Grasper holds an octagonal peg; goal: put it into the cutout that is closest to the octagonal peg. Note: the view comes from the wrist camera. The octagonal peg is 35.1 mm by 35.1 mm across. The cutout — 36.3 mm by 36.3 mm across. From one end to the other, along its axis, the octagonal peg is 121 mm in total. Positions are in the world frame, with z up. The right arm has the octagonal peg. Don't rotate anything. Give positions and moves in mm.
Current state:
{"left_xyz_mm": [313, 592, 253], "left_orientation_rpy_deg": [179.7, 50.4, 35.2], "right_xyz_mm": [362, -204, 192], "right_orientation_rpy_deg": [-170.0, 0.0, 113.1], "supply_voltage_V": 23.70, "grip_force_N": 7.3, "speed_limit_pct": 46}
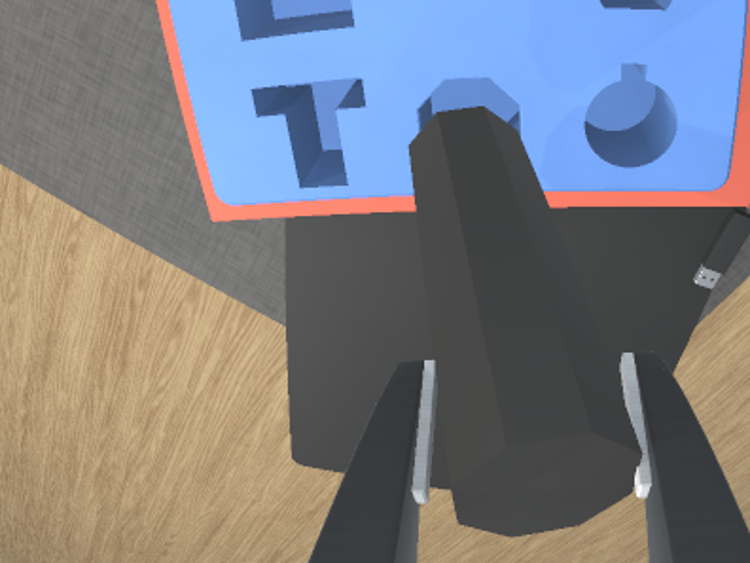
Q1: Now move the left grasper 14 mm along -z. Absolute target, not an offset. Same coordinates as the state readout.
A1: [313, 592, 239]
